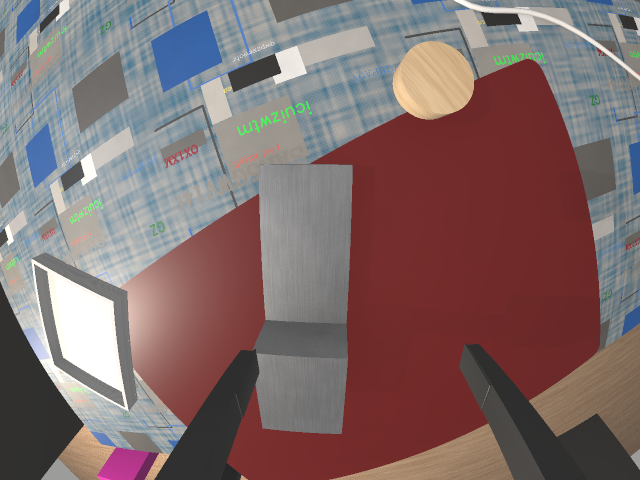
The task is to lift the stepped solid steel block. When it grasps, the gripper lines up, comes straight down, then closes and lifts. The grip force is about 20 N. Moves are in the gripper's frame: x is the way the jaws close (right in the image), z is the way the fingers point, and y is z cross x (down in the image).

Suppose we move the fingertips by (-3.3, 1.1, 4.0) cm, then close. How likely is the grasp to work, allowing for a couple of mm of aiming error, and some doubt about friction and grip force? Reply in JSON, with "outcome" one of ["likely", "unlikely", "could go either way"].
{"outcome": "could go either way"}
